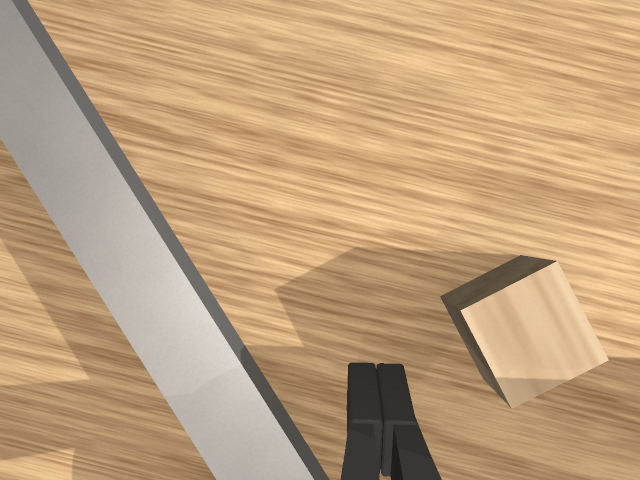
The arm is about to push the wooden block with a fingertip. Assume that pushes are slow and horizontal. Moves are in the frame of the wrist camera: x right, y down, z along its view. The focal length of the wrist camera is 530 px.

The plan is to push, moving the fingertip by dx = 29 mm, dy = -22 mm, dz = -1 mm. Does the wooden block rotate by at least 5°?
Yes

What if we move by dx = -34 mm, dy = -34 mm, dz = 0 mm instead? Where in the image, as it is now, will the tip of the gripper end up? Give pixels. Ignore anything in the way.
(260, 273)

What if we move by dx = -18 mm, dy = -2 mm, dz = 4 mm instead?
(315, 377)

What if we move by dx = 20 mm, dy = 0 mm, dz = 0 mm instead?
(442, 386)

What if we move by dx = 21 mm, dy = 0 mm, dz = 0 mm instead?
(443, 388)
